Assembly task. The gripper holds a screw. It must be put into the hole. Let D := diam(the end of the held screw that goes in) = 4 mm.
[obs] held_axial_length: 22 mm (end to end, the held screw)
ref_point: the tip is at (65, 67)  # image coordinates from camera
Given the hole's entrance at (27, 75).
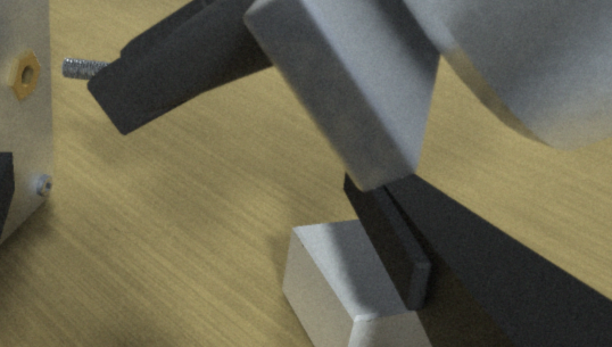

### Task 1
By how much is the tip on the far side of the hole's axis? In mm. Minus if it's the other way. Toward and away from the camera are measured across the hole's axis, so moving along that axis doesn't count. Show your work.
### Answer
Tip at (65, 67), hole at (27, 75)
Gap along the axis ≈ 6.4 mm
Pushed straight in, it lands at (37, 60)
Its miss has a component of 6.1 px farther from the camera
Scale that way ≈ 2.58 px/mm
Offset = 6.1 / 2.58 = 2.4 mm
Final answer: +2.4
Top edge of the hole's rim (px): (30, 64)
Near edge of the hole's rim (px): (21, 74)
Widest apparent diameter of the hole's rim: 22 px
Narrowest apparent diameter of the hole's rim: 11 px
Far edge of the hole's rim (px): (32, 76)
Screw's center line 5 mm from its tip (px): (89, 70)
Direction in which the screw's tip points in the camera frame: [-0.92, -0.14, 0.37]
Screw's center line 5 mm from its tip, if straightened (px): (88, 73)
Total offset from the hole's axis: 4.1 mm
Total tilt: 7 degrees
